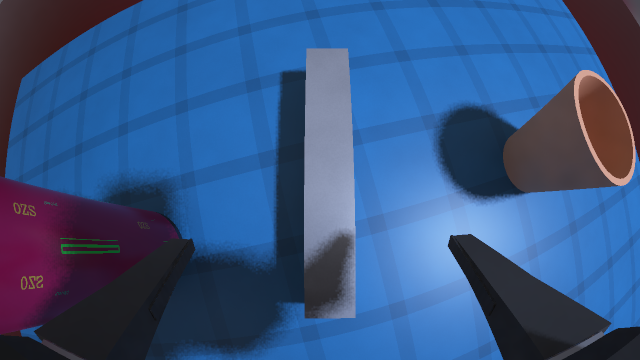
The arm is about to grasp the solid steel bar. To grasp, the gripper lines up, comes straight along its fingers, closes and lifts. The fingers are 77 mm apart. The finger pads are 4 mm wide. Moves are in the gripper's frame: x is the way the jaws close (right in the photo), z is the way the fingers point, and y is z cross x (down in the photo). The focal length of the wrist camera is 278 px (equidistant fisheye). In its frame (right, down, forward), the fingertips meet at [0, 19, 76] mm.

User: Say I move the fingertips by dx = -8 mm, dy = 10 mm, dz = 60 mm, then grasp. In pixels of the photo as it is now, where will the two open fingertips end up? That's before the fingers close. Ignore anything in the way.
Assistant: [229, 189] and [381, 187]

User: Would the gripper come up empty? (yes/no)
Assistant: no

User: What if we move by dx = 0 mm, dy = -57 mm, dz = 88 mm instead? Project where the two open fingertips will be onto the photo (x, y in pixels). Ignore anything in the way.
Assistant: [246, 51] and [390, 49]

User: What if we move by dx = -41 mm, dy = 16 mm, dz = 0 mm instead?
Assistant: [116, 270] and [314, 287]

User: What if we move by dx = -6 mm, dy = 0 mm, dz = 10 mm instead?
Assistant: [190, 225] and [422, 223]

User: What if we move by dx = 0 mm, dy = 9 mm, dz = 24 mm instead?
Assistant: [221, 226] and [419, 223]
